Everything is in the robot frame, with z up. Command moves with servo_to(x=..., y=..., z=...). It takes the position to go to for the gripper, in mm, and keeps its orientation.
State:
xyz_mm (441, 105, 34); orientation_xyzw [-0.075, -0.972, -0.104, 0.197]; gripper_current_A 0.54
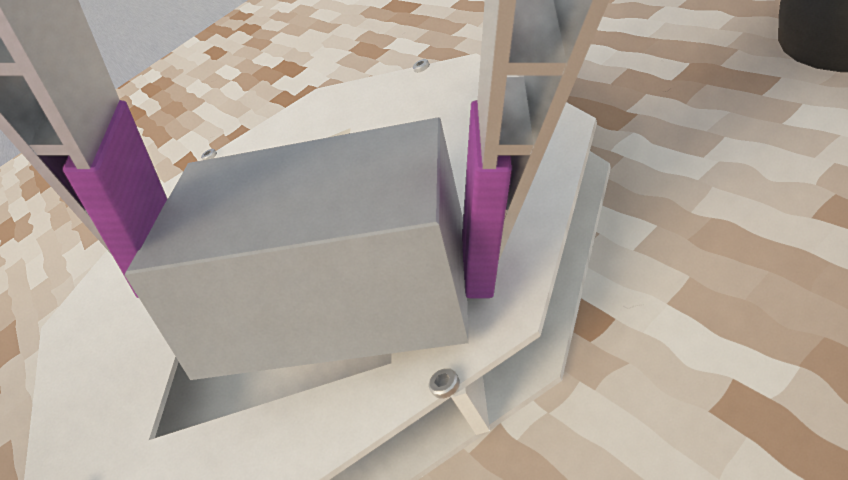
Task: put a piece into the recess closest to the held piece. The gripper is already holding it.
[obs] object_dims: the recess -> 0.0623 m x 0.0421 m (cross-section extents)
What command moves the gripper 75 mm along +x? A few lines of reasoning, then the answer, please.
Now at (441, 105, 34)
Move by (75, 0, 0)
x: 441 + 75 = 516
y: 105 + 0 = 105
z: 34 + 0 = 34
Answer: servo_to(x=516, y=105, z=34)
